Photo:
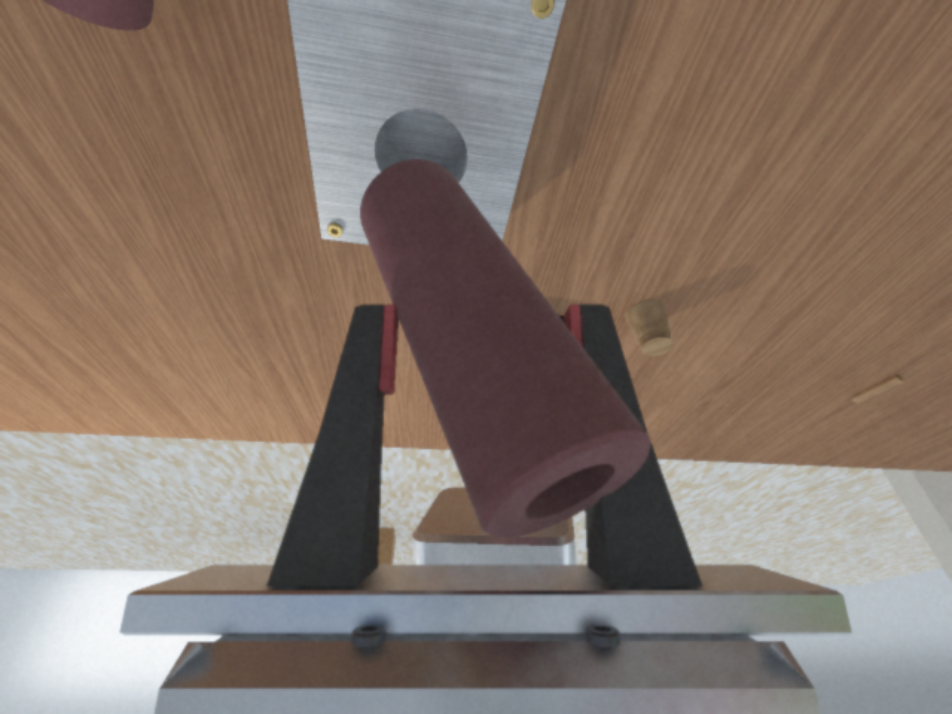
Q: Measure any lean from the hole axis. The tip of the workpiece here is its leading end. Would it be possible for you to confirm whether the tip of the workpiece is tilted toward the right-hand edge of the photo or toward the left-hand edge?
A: It is tilted toward the left-hand edge.

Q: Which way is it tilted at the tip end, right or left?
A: left

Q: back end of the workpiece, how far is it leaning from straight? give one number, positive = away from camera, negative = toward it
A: -8.4°

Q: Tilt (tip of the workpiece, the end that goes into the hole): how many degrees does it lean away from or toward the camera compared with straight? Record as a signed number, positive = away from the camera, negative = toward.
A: 8.4°
